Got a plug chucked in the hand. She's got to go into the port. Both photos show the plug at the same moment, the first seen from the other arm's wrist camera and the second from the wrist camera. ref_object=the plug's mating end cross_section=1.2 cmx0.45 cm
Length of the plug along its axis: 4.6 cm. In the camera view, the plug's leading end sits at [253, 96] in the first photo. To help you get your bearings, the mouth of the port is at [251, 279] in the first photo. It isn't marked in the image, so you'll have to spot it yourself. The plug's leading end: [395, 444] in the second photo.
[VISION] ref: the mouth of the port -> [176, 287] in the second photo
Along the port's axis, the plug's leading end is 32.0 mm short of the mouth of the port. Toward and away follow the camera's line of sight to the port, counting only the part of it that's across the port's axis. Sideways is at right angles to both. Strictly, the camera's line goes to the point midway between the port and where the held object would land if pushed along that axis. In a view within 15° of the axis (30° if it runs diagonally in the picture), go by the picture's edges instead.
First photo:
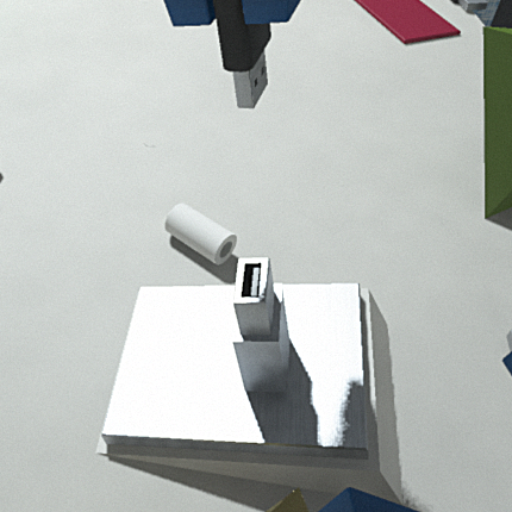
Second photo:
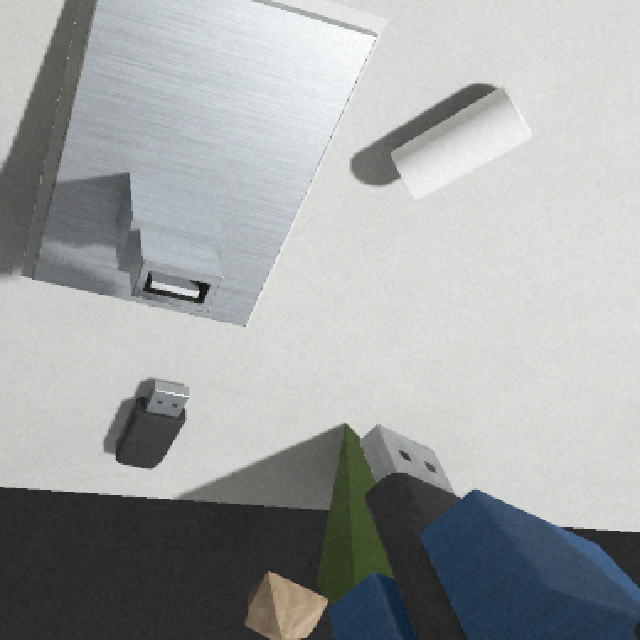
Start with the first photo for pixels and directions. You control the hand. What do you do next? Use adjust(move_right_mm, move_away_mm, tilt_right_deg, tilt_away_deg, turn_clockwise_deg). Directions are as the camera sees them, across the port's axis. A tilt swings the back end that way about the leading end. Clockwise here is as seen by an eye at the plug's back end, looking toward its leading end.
adjust(-8.2, -34.3, -1, 0, -14)
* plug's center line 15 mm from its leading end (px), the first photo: [246, 42]
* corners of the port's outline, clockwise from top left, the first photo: [244, 262], [262, 262], [258, 297], [240, 298]
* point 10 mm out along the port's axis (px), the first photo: [246, 252]
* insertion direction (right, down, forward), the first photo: [0.24, 0.70, 0.67]
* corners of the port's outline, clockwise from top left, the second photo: [149, 270], [211, 284], [202, 304], [142, 291]
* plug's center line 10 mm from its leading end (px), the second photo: [417, 491]
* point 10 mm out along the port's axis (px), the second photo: [181, 316]
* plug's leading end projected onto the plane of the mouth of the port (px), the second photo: [341, 333]
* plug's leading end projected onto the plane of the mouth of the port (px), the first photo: [267, 190]
